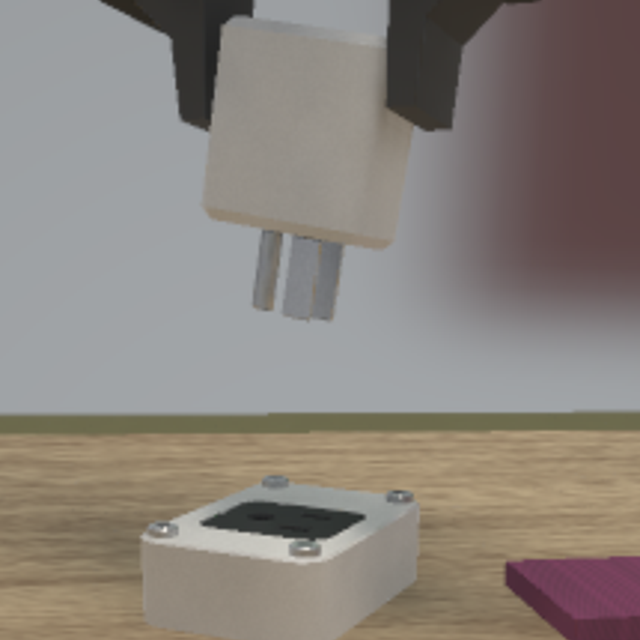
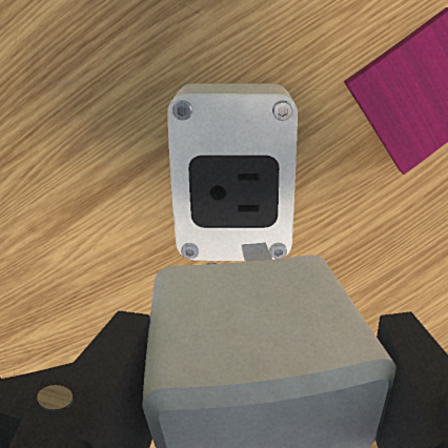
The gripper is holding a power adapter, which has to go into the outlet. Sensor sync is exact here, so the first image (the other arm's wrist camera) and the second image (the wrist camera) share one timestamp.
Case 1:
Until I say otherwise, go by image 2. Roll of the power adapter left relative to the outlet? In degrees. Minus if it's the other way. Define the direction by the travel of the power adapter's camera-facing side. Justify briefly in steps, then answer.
Across its tip, its midline runs from (202, 269) to (265, 264)
Matched to the outlet, that would run from (202, 269) to (265, 265)
So it's rolled about 1° left
So: 1
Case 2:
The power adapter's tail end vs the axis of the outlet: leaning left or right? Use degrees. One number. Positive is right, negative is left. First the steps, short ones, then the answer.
Tip at (234, 267)
50 mm back along its center line: (271, 415)
If it were straight, that would be at (236, 431)
The difference has a component of 35.0 px right
At about 6.25 px/mm, that's 35.0 / 6.25 = 5.6 mm
Its tail end leans asin(5.6 / 50) = 6° that way, so its tip points left
So: 6
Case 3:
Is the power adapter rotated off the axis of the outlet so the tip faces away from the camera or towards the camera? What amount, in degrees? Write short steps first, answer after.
If it were straight, the power adapter would be seen about 37° from end-on
It's seen about 32° from end-on
Its tail end leans 37 - 32 = 5° towards the camera, so its tip points away from the camera
So: 5° away
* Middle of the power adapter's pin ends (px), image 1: (286, 314)
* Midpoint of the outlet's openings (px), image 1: (284, 519)
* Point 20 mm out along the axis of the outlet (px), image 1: (284, 432)
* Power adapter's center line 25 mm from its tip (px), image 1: (303, 192)
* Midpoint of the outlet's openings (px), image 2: (234, 193)
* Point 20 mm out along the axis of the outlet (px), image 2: (233, 220)
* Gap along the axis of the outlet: 45.4 mm
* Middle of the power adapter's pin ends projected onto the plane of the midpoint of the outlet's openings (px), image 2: (234, 193)
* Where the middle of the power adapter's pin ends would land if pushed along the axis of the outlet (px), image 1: (285, 519)
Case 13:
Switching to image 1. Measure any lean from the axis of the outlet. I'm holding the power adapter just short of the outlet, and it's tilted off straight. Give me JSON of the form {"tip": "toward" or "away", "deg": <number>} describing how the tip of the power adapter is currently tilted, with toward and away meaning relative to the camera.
{"tip": "toward", "deg": 2}
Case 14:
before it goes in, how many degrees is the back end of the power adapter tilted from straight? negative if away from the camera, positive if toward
-2°
